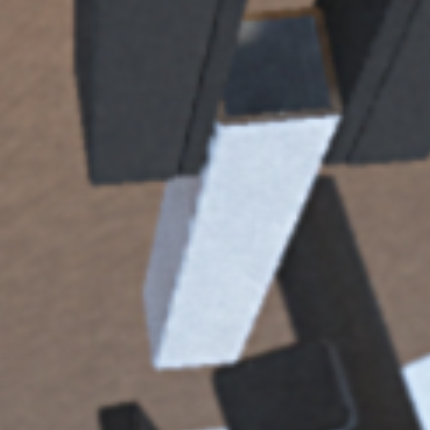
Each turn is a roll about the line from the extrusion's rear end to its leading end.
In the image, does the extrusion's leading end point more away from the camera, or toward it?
away
